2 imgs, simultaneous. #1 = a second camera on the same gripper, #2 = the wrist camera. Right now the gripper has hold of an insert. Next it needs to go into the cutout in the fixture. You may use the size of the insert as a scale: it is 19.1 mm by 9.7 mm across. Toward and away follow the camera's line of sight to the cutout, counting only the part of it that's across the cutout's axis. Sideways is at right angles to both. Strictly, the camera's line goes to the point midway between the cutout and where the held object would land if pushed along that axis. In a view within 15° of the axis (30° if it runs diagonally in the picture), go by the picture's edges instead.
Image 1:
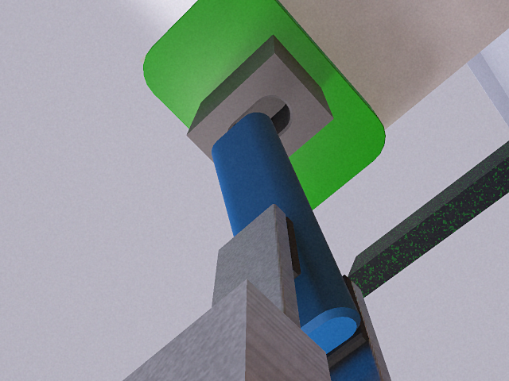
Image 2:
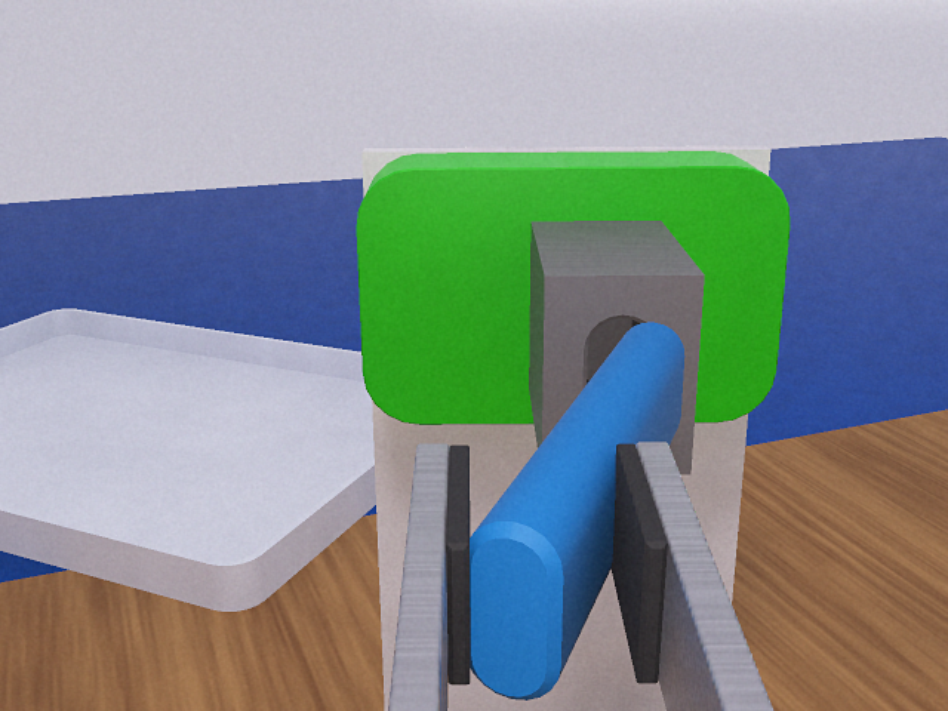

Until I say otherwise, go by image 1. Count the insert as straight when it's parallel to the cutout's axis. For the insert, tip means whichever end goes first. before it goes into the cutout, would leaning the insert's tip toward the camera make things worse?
yes
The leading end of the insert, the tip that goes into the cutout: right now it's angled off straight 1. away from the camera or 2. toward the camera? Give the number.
2
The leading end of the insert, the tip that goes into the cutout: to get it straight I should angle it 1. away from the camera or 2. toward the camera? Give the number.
1
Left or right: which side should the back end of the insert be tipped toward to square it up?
Left
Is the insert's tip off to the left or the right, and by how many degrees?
The left, 14°
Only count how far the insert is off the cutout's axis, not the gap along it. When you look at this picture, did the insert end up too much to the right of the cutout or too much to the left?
left
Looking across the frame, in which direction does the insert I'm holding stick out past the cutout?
To the left.
